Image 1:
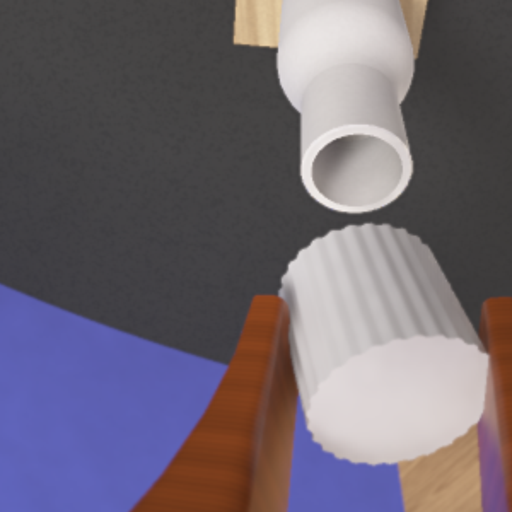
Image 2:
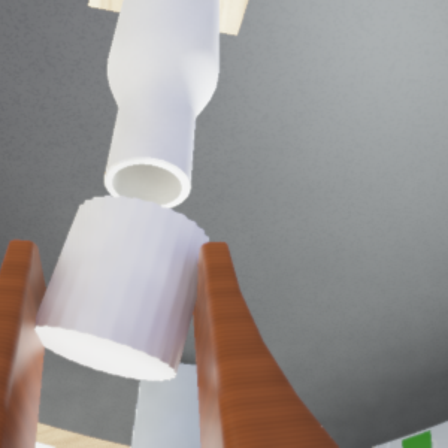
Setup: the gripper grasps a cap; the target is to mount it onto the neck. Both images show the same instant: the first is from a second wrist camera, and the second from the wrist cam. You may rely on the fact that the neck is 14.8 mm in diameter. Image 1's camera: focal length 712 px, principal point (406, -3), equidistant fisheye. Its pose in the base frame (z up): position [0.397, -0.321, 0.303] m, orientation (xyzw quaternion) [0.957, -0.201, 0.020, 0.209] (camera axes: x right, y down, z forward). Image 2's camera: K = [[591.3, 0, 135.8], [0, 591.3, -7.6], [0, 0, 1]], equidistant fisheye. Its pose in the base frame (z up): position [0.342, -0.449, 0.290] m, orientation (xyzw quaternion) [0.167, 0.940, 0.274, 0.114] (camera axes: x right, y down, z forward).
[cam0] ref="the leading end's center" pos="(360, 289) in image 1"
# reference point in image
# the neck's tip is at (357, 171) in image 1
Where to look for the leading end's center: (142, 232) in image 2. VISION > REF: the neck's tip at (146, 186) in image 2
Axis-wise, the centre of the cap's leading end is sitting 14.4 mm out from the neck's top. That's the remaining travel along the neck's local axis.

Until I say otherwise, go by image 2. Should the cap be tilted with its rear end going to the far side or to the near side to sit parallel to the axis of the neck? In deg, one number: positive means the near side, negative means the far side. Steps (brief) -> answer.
If it were straight, the cap would be seen about 57° from end-on
It's seen about 65° from end-on
Its rear end leans 65 - 57 = 8° to the far side, so its leading end points to the near side
=> 8
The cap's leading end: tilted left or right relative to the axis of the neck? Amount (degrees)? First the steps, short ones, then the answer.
Leading end at (142, 232)
10 mm back along its center line: (123, 292)
If it were straight, that would be at (134, 291)
The difference has a component of 10.7 px left
At about 7.32 px/mm, that's 10.7 / 7.32 = 1.5 mm
Its rear end leans asin(1.5 / 10) = 9° that way, so its leading end points right
=> 9° right
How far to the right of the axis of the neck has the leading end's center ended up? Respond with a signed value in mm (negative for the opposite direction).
0.4
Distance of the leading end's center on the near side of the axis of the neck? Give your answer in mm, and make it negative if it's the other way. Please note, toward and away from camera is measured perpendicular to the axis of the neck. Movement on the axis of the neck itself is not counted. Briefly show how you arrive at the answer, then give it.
Image 2: leading end at (142, 232), neck at (146, 186)
Image 1: leading end at (360, 289), neck at (357, 171)
Let g be the gap along the axis, d the offset away from image 2's camera, and s the offset to the right in image 2
s ≈ 0.4 mm
In image 2 it looks 6.9 mm out along the axis: 0.8 g + 0.61 d = 6.9
In image 1 it looks 14.7 mm out along the axis: 0.61 g - 0.79 d - 0.09 s = 14.7
Solving: g = 14.4 mm, d = -7.5 mm
=> 7.5
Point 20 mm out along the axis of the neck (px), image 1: (369, 279)
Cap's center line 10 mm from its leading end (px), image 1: (380, 343)
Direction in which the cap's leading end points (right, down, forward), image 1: [-0.27, -0.27, 0.92]
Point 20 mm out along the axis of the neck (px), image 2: (132, 287)
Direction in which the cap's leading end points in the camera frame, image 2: [0.27, -0.63, 0.73]
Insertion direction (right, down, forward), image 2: [0.12, -0.55, 0.82]
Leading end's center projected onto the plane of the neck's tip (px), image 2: (153, 158)
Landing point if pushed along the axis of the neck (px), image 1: (352, 215)
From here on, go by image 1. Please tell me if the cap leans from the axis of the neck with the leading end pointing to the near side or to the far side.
Far side
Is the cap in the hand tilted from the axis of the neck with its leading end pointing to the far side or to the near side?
Far side
